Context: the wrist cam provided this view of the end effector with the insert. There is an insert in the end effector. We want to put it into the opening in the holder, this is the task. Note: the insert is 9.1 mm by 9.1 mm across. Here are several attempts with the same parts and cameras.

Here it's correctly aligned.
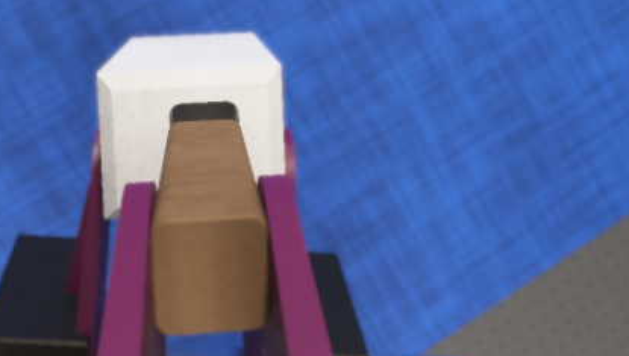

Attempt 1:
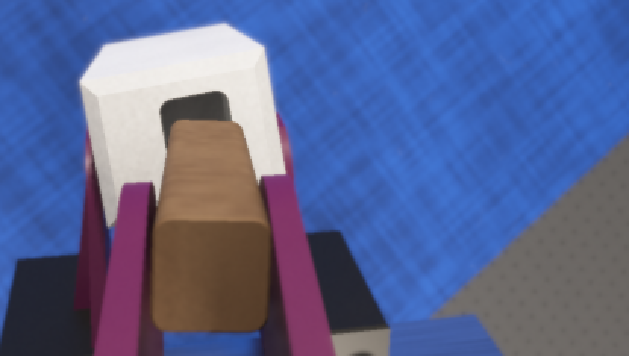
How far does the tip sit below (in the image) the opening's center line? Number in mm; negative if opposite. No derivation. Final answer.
1
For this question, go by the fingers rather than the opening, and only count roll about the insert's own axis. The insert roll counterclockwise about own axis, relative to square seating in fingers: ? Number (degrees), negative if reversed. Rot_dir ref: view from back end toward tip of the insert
-5
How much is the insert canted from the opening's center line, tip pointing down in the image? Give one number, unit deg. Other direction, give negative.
-1
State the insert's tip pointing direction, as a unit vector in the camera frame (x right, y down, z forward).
[-0.06, -0.06, 1.00]
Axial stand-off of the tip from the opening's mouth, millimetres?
Can't tell exactly from nearly end-on: about 7 to 19 mm. A look from the side would help.

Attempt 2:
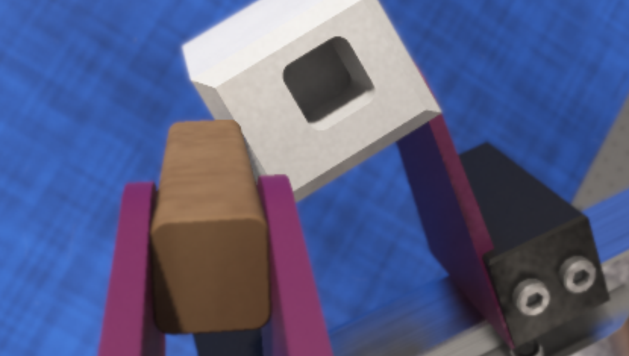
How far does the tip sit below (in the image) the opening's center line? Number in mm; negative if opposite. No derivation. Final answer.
9
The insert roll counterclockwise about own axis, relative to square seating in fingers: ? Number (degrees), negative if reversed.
0
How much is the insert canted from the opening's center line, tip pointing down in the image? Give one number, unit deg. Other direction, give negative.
-1
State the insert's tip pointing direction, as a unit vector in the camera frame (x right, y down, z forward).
[-0.06, -0.06, 1.00]
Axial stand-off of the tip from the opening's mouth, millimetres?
Can't tell exactly from nearly end-on: about 0 to 8 mm. A look from the side would help.
